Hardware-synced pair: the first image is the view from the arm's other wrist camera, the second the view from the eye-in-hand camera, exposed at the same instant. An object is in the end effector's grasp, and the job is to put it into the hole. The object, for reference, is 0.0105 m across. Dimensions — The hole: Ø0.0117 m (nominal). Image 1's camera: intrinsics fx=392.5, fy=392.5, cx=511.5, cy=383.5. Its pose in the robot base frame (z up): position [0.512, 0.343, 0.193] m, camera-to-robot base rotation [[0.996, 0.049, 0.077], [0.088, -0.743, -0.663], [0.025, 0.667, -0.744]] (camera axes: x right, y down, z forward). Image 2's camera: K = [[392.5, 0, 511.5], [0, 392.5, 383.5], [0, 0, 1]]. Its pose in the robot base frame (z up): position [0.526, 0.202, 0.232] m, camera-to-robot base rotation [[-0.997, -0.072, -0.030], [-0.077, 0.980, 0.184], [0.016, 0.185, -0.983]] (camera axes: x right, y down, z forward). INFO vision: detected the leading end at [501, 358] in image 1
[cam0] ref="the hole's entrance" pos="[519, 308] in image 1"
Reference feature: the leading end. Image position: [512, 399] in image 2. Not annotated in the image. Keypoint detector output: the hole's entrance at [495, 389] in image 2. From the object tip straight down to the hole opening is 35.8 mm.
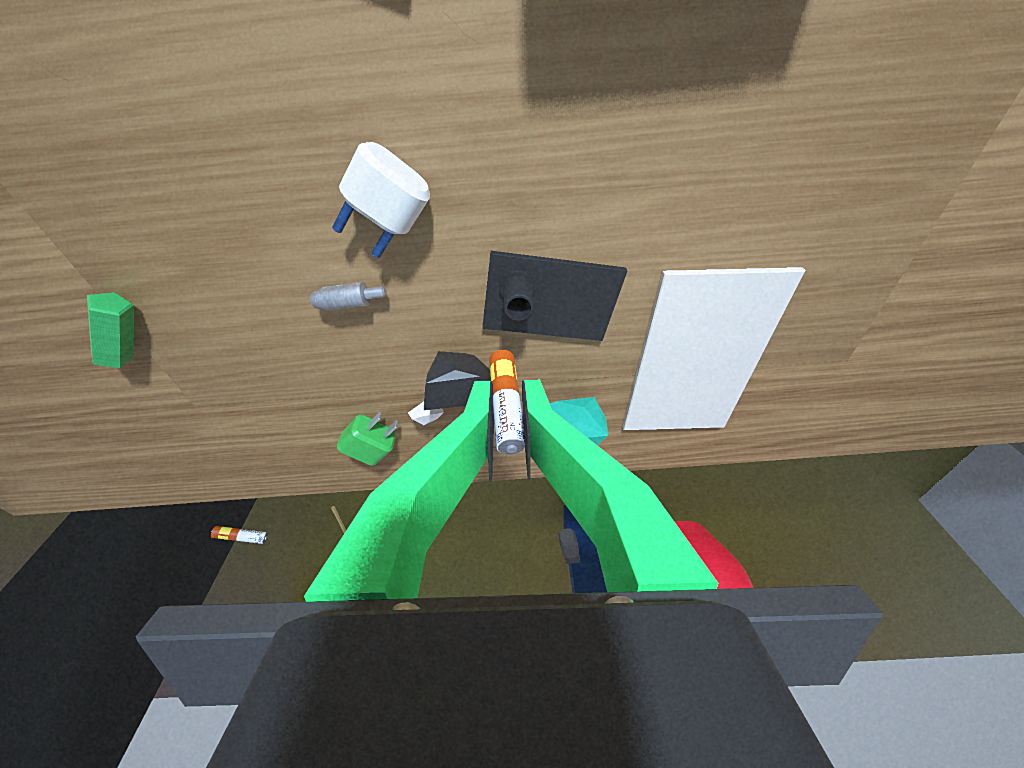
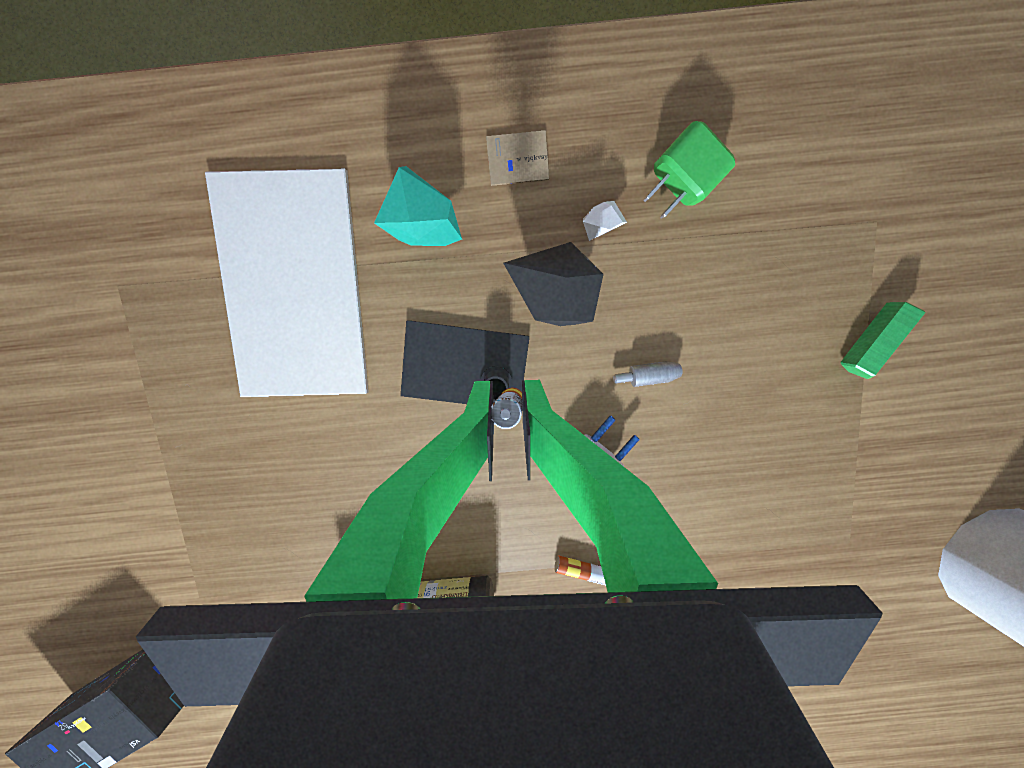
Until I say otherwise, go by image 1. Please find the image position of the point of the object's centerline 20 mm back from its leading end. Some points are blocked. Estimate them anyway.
[505, 394]

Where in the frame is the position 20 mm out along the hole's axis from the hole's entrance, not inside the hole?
[520, 331]

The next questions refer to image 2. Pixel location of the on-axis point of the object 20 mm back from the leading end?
[509, 404]

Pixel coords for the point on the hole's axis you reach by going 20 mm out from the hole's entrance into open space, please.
[494, 397]

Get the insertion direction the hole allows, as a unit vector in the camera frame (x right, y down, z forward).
[-0.02, -0.19, 0.98]

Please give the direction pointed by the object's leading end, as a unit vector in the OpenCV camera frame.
[0.05, -0.07, 1.00]

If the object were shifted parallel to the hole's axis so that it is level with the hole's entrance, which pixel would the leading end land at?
[511, 384]

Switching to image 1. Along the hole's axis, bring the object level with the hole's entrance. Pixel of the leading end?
[501, 312]

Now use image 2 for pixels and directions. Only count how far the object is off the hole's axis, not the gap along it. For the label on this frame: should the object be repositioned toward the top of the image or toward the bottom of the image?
Bottom

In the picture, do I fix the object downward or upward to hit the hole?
Fix it downward in the picture.

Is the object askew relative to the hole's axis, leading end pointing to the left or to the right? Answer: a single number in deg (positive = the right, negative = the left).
+4

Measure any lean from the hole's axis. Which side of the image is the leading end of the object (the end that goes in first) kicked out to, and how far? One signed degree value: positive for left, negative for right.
-4°

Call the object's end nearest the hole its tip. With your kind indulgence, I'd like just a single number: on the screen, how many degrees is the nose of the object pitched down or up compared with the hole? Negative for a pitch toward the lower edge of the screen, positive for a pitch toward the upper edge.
-7°
